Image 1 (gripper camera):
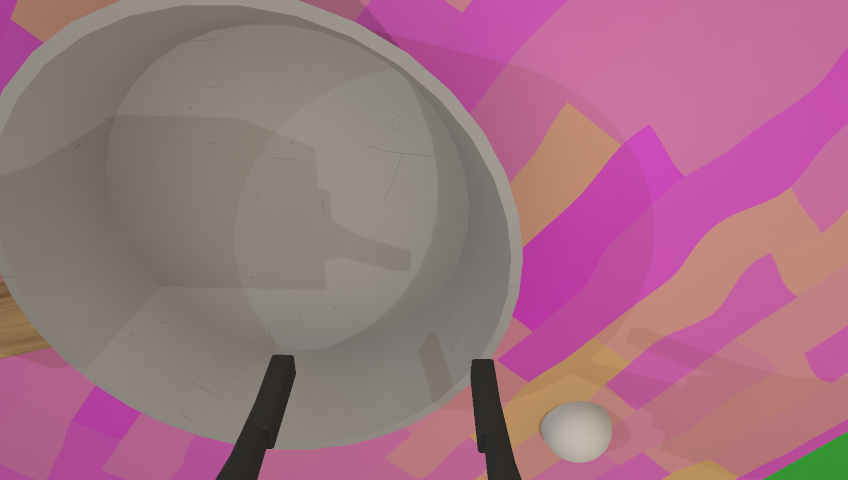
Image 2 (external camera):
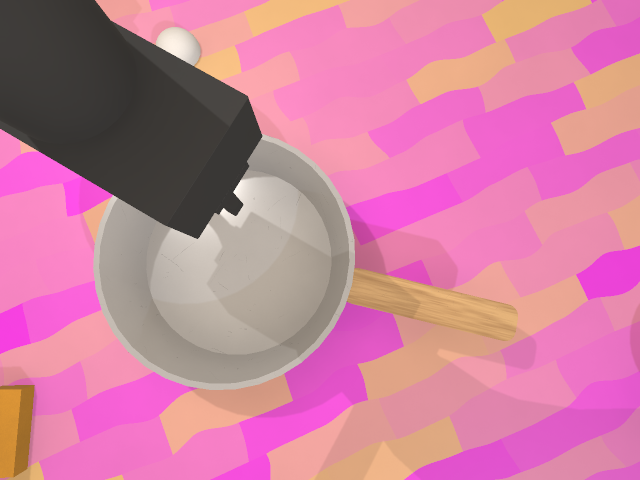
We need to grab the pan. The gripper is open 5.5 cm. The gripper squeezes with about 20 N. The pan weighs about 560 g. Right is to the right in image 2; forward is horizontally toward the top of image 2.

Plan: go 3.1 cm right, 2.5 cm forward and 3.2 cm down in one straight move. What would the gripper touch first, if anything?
The pan
